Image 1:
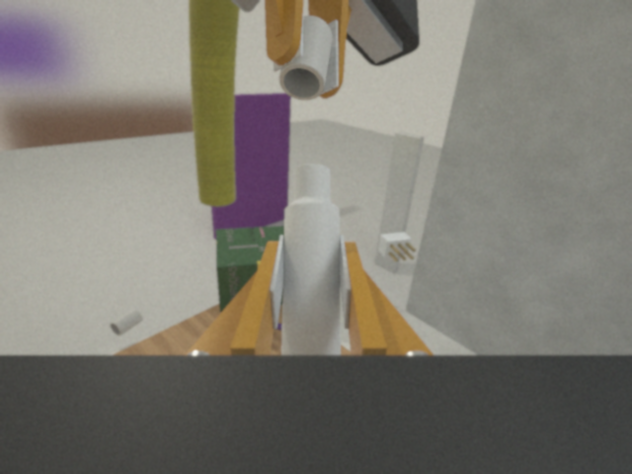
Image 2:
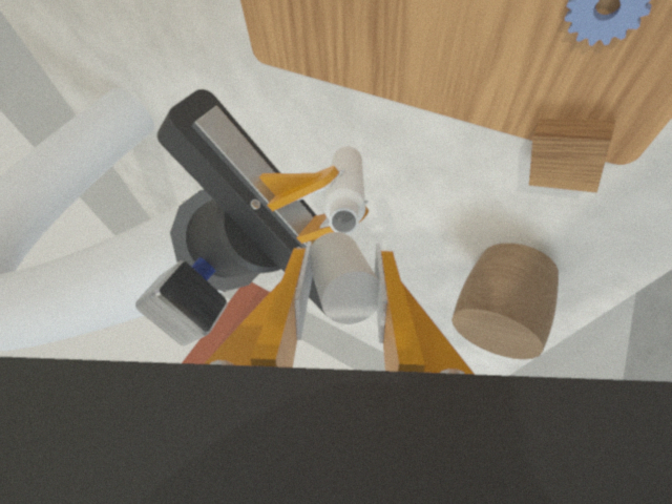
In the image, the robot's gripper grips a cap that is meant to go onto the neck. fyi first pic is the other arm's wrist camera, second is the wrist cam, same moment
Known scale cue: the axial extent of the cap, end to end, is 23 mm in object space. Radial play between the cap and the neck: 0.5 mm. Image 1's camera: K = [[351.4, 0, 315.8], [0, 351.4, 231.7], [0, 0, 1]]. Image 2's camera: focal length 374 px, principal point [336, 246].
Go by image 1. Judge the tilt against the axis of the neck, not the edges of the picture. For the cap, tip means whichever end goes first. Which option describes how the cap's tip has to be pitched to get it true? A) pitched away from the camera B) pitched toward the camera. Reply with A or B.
A
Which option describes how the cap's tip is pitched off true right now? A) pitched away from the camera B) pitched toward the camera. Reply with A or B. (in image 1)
B
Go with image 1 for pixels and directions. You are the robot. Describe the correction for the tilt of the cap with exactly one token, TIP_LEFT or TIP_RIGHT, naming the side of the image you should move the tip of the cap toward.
TIP_RIGHT
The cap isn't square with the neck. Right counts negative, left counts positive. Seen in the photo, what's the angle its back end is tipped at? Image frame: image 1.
-8°
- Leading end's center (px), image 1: [301, 83]
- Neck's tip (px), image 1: [312, 170]
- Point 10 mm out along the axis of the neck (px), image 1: [312, 140]
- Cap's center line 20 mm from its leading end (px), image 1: [309, 41]
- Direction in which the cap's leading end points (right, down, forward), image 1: [-0.13, 0.90, -0.41]
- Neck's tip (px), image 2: [343, 221]
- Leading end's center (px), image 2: [333, 255]
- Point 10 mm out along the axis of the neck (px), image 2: [343, 233]
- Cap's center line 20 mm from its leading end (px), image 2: [349, 292]
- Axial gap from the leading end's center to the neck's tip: 30 mm
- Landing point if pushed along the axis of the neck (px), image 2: [337, 214]
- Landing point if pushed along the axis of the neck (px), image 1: [300, 170]
